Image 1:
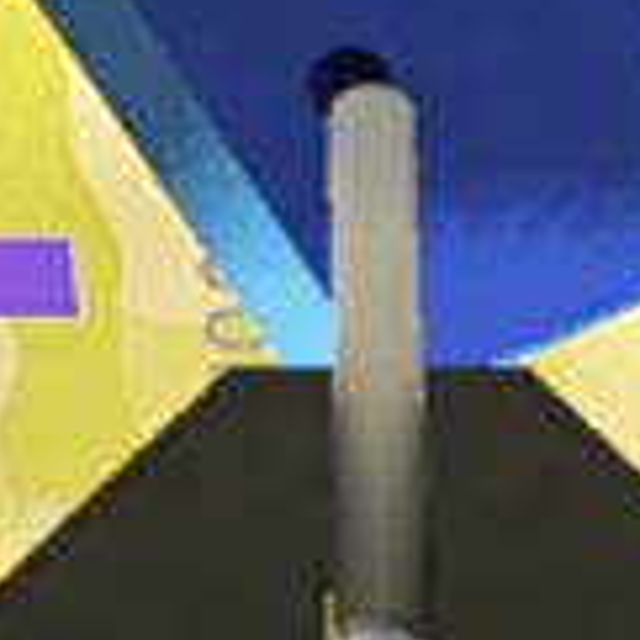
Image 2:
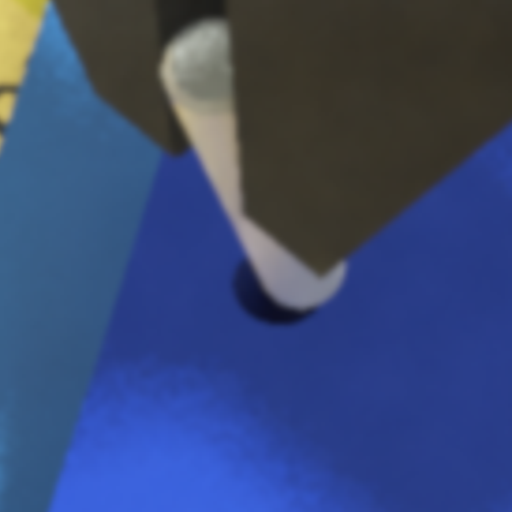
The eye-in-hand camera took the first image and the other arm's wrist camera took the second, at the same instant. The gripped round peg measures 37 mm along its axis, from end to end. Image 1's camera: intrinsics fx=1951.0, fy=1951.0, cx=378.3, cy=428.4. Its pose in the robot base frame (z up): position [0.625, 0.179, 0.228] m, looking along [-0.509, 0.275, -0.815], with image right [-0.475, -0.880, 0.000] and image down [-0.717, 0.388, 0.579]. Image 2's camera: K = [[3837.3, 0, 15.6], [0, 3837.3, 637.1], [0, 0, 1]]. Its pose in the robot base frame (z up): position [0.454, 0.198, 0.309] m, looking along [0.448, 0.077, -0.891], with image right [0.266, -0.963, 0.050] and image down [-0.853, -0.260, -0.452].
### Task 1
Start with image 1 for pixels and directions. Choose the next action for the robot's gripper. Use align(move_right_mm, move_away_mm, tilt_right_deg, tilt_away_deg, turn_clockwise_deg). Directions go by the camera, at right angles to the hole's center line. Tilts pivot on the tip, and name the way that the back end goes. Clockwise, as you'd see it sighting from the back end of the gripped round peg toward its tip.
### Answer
align(-1.4, 0.2, -1, -22, 0)
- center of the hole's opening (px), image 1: [350, 86]
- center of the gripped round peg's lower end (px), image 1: [372, 107]
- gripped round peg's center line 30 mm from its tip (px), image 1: [379, 528]
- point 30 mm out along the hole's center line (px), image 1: [342, 344]
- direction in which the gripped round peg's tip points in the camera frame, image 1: [-0.02, -0.84, 0.55]
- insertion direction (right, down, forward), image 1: [0.00, -0.58, 0.82]
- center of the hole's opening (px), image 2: [278, 286]
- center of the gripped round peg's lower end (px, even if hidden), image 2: [303, 269]
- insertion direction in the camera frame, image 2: [-0.05, 0.45, 0.89]
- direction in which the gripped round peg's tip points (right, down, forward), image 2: [0.20, 0.18, 0.96]
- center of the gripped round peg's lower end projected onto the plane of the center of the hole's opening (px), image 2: [297, 299]
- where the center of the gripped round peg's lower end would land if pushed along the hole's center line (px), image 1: [372, 84]
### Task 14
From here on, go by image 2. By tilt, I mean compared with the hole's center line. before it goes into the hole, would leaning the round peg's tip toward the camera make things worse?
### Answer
no
